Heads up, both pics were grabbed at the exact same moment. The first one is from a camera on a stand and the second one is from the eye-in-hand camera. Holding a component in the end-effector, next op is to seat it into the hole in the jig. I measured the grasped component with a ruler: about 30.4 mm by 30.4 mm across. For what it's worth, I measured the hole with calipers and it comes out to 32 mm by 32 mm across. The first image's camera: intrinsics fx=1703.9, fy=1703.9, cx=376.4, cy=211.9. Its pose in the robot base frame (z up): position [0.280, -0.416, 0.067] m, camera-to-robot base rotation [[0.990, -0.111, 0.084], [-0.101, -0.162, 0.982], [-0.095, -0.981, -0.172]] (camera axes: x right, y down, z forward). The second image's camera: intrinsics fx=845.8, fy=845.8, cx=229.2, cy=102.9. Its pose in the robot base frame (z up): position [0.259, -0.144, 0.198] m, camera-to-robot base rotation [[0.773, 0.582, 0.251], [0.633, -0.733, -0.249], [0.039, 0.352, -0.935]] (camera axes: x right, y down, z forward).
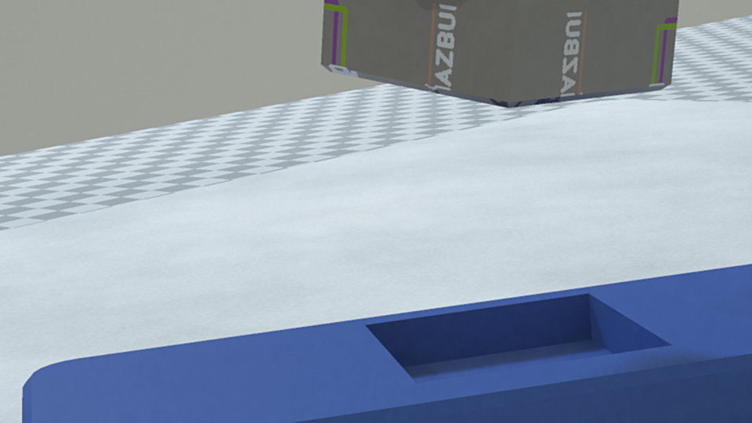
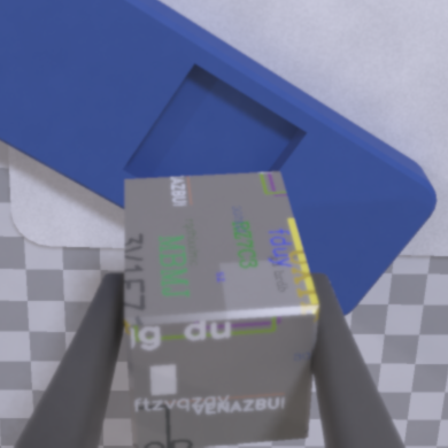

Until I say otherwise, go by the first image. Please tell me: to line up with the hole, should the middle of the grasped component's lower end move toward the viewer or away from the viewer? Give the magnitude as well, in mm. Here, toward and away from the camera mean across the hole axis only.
away, 5 mm
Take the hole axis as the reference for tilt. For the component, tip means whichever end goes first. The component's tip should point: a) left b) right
b
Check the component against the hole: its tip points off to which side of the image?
Left
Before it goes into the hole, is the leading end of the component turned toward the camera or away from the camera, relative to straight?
away
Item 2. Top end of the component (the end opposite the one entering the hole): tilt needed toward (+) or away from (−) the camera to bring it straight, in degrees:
-2°
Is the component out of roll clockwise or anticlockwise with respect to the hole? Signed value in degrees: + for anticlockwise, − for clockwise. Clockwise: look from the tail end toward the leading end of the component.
34
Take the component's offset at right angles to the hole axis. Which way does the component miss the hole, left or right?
right
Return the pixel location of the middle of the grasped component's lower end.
(495, 81)
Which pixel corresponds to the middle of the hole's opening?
(509, 334)
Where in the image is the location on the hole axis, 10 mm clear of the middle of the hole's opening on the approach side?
(503, 258)
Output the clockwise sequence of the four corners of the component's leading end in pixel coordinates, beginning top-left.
(330, 71), (485, 58), (660, 90), (508, 108)
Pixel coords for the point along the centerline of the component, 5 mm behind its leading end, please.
(498, 40)
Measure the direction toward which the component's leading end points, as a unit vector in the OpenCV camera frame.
[-0.06, 0.97, 0.22]
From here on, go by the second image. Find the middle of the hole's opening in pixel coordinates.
(214, 151)
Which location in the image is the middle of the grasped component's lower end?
(203, 235)
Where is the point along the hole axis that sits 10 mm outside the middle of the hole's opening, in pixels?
(215, 168)
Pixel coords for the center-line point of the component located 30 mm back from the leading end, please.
(216, 341)
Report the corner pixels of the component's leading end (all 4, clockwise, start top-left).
(129, 180), (275, 173), (270, 285), (135, 293)
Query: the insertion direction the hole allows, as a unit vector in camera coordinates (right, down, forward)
[-0.04, -0.35, 0.94]
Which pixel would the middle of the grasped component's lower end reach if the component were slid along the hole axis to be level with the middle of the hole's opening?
(201, 166)
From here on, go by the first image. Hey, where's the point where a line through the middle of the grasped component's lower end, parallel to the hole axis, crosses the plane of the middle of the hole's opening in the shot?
(517, 343)
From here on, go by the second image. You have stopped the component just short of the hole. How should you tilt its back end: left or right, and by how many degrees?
Left, 4°
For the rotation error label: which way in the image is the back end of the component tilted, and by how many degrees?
Right, 4°
